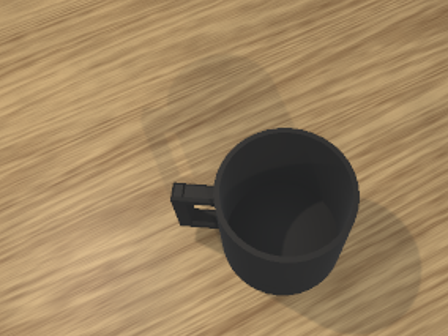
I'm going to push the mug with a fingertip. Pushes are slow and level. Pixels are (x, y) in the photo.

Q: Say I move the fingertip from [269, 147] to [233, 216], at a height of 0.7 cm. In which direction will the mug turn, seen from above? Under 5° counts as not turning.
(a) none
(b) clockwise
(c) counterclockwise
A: c
